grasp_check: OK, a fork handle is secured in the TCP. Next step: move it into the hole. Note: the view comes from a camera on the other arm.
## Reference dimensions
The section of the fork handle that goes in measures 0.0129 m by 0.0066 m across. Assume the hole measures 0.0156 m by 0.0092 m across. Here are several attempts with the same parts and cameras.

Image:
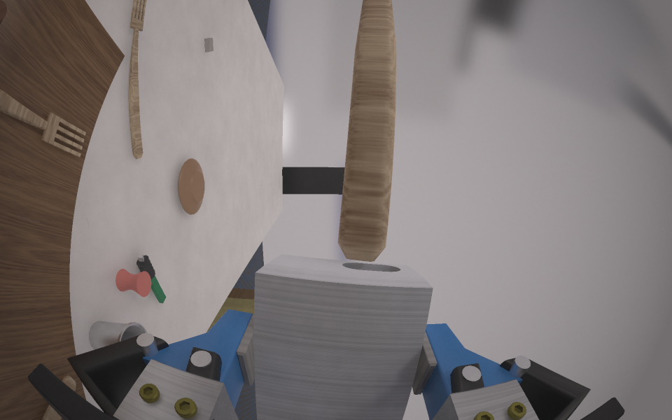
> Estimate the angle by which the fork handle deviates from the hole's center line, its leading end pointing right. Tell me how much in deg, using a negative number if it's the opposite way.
0
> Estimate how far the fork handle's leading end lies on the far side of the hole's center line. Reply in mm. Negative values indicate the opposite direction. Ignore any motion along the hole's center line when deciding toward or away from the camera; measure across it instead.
1
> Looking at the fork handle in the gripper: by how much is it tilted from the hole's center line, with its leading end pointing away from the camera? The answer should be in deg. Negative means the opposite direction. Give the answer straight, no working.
1
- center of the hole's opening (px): [371, 267]
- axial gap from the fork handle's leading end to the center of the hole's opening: 2 mm

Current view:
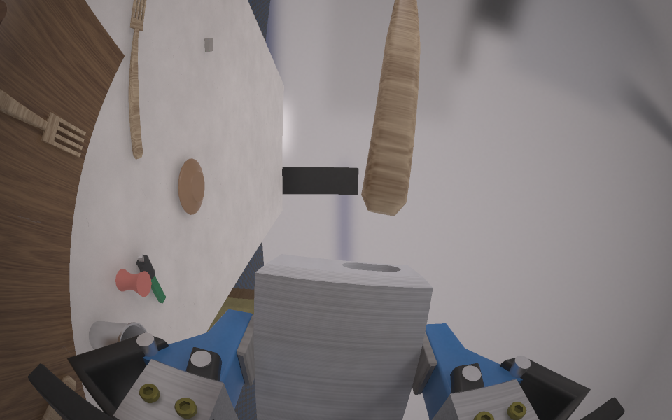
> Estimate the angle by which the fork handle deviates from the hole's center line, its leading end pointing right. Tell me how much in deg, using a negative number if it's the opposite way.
-5
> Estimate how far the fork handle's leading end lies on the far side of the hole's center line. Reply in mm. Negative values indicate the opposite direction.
4
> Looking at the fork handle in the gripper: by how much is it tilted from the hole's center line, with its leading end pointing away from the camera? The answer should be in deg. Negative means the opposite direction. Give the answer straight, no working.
-7
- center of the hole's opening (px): [371, 267]
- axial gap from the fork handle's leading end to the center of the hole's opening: 15 mm

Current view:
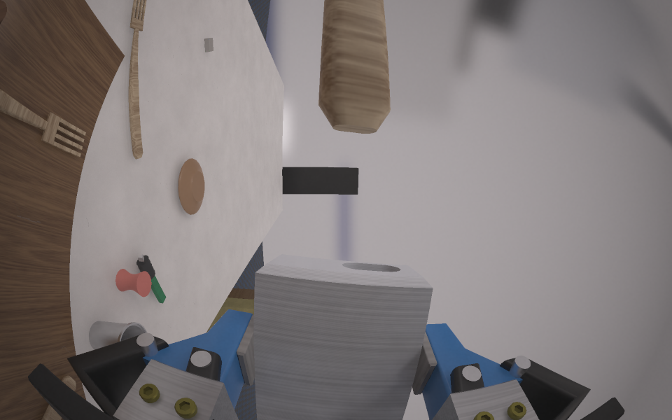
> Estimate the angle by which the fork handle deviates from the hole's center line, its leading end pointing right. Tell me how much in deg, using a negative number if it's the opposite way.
3
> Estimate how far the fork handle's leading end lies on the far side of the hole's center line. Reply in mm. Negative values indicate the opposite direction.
-26
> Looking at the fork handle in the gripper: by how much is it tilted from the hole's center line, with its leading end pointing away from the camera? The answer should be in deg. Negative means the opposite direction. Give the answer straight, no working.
2
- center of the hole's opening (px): [371, 267]
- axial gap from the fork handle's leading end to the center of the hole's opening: 28 mm

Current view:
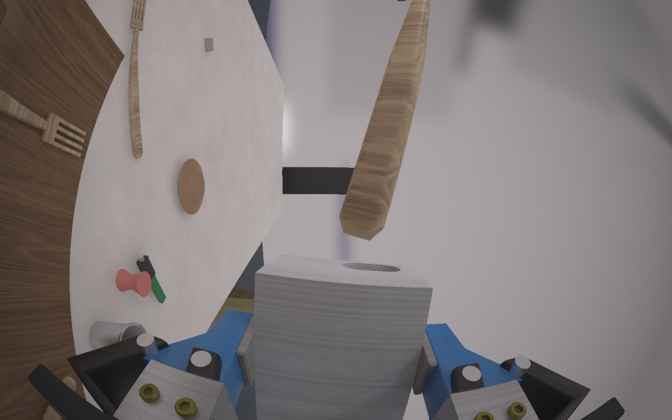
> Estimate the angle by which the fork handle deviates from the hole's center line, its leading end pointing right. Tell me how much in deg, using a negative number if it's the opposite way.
-12
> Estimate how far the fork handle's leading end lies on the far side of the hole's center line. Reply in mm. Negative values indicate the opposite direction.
1
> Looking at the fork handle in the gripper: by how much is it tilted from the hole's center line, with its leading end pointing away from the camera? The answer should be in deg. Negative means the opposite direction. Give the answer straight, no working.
-9
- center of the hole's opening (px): [371, 267]
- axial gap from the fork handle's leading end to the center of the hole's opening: 8 mm

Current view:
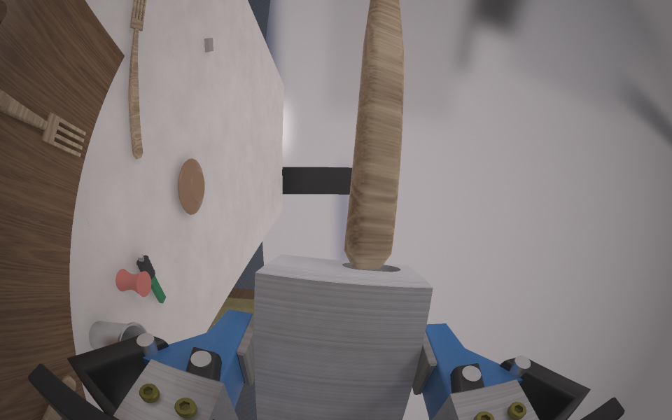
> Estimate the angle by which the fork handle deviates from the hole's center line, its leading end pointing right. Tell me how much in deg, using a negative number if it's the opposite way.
-1
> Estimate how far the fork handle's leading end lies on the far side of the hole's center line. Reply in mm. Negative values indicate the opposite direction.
-2
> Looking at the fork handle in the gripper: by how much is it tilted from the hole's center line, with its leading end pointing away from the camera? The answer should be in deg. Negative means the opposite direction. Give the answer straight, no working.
1
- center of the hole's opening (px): [371, 267]
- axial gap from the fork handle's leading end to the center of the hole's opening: 0 mm

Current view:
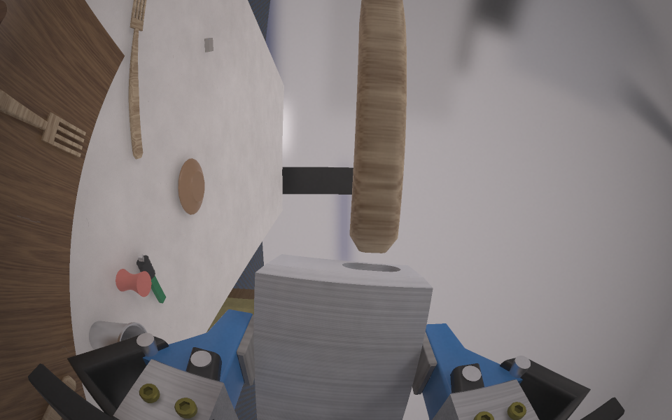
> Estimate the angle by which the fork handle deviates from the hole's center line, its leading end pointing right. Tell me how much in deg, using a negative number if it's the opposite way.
0
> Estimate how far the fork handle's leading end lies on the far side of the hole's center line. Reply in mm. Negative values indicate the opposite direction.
2
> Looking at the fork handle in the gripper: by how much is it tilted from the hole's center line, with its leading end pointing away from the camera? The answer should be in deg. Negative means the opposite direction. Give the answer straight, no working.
12
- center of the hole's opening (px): [371, 267]
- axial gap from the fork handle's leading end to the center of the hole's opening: 4 mm

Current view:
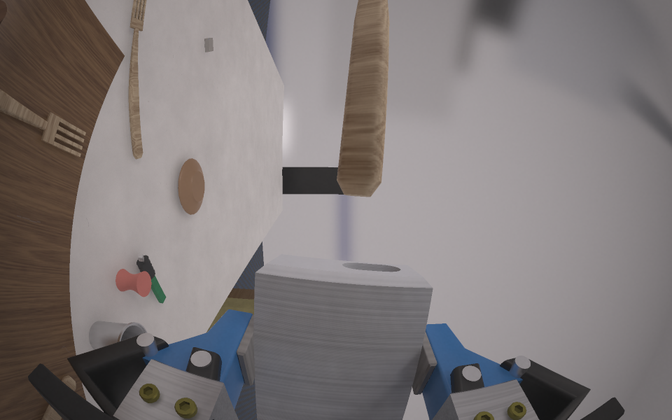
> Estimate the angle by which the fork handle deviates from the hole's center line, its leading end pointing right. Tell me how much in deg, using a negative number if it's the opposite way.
-1
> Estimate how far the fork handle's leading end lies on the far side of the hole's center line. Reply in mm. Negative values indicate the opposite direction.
3
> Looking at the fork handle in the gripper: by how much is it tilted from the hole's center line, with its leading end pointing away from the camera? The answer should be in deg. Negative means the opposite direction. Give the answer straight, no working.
-1
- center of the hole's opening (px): [371, 267]
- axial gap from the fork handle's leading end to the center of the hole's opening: 19 mm

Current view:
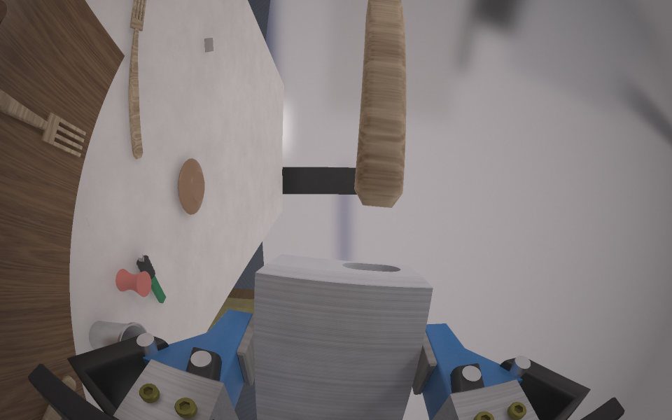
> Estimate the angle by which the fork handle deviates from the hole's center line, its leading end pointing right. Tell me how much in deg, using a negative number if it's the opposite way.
0
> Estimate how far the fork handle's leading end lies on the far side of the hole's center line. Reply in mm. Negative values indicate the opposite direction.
0
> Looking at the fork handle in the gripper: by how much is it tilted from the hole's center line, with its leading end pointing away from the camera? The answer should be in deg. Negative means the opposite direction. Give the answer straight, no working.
0
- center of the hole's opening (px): [371, 267]
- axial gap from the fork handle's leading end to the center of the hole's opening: 16 mm
